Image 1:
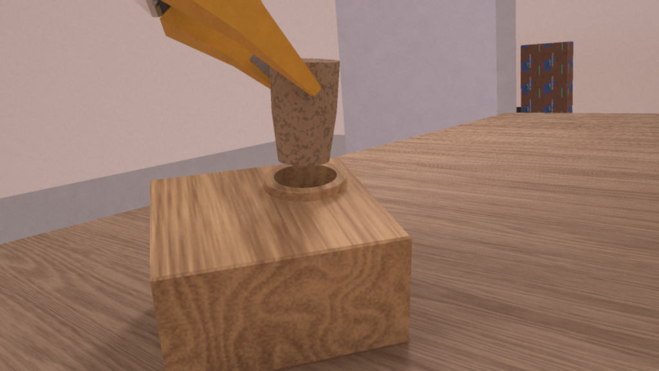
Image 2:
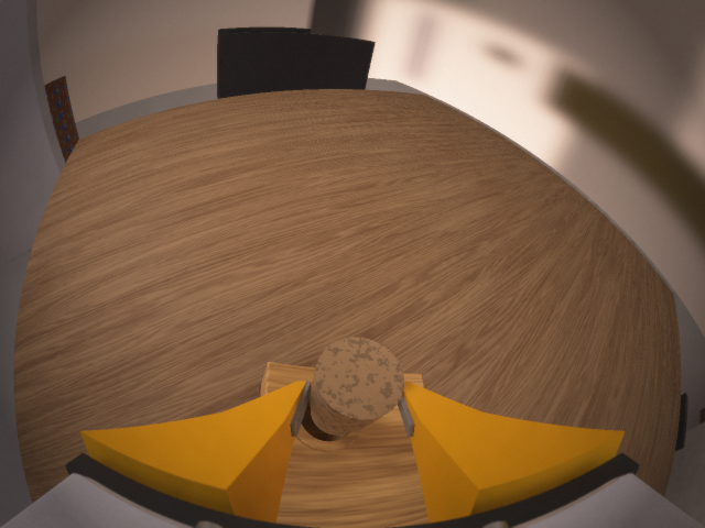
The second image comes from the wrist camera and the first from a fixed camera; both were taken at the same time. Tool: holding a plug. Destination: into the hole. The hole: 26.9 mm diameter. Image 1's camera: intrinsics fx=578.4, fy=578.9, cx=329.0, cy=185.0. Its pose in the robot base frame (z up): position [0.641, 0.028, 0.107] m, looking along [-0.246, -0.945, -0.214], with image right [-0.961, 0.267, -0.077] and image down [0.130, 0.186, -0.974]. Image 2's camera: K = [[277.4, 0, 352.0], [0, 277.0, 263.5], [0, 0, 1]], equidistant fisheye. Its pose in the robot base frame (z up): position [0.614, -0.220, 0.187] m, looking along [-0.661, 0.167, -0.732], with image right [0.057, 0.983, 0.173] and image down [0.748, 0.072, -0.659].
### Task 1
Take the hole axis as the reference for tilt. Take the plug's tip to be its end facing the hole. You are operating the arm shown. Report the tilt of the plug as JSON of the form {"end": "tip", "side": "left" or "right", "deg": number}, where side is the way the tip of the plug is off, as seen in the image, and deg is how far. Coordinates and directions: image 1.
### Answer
{"end": "tip", "side": "left", "deg": 3}

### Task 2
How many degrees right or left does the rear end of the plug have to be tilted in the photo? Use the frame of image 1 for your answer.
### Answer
3° left.

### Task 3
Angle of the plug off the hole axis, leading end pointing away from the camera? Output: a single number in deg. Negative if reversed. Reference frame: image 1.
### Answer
-7

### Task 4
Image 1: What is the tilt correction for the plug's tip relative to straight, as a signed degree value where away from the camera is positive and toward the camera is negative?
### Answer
+7°

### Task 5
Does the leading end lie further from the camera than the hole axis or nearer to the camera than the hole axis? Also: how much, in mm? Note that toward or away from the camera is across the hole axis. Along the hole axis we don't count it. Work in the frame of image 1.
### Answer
Nearer, 1.2 mm
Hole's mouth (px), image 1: [305, 175]
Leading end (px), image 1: [303, 160]
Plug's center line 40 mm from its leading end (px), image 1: [304, 62]
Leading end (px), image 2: [335, 411]
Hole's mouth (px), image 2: [328, 413]
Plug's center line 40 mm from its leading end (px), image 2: [360, 376]
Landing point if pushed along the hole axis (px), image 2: [330, 414]
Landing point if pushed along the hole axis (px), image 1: [304, 176]

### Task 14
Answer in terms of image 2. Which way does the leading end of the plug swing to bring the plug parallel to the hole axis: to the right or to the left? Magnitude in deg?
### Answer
Left, 7 degrees

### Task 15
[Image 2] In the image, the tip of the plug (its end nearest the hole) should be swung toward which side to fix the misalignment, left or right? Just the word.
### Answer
left
